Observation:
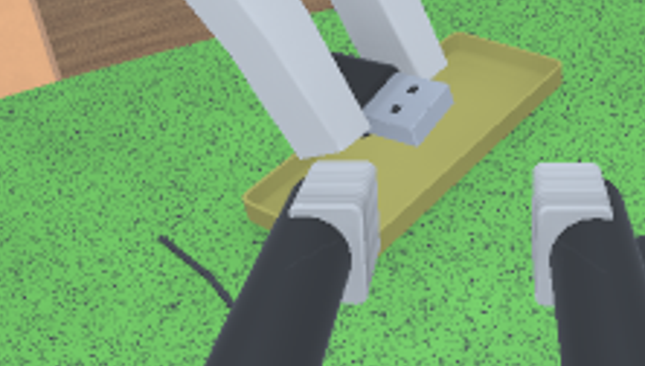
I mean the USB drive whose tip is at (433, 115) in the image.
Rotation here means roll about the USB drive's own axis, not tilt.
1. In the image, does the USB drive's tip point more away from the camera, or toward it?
toward
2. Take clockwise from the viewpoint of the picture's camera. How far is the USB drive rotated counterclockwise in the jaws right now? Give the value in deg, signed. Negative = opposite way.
11
